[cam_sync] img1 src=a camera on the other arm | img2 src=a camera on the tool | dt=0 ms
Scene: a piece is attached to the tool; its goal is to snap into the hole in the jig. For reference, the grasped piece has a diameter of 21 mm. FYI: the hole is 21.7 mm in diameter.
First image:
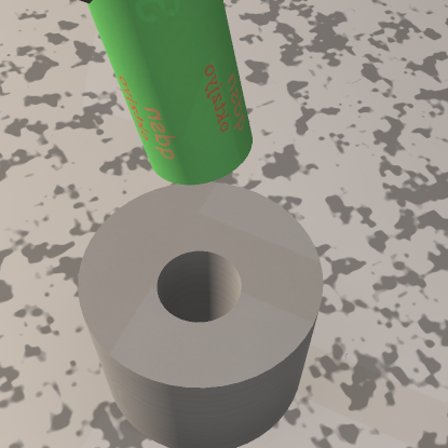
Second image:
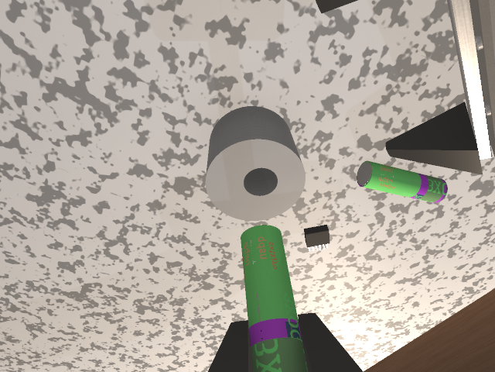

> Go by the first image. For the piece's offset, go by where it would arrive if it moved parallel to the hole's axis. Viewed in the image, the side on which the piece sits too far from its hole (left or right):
Right
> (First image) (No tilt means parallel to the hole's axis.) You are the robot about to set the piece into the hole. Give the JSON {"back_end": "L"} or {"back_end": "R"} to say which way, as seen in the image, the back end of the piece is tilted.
{"back_end": "L"}
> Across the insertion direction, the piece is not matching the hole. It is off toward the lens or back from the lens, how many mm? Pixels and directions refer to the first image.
Back from the lens, 3 mm.
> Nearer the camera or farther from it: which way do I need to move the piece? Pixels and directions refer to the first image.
Nearer the camera.
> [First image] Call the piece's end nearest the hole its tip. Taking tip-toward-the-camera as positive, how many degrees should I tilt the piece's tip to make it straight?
-5 degrees
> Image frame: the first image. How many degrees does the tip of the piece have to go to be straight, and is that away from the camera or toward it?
5°, away from the camera
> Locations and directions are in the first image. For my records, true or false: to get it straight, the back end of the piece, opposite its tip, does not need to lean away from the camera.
True
